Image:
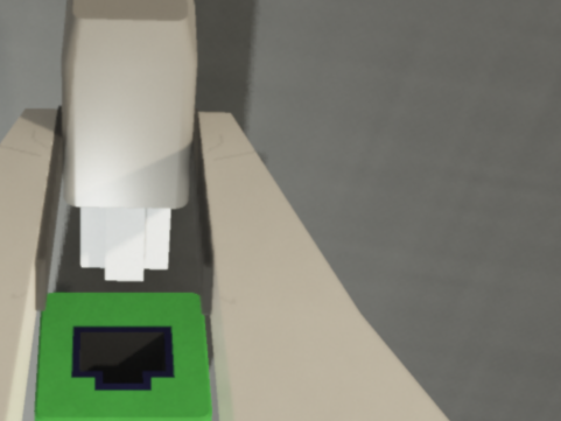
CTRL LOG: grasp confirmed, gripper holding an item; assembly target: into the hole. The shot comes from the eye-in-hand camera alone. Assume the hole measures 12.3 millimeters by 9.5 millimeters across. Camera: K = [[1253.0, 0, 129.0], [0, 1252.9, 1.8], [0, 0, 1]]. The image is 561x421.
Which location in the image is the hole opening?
(122,351)
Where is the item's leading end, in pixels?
(124,251)
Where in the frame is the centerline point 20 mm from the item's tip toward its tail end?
(127,141)
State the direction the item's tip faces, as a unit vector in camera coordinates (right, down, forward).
[-0.02, 0.81, 0.58]
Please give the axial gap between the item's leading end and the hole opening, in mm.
18.5
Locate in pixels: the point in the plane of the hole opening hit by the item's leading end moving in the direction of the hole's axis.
(122,344)
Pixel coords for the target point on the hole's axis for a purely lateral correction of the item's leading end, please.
(124,258)
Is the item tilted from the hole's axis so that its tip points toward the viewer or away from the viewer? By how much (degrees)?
2.8 deg away
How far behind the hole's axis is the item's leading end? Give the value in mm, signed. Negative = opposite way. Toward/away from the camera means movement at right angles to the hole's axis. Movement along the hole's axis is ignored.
1.3
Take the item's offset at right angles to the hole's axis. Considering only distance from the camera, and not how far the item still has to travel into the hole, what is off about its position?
It is too far from the camera
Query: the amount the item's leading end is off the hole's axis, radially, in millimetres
1.3
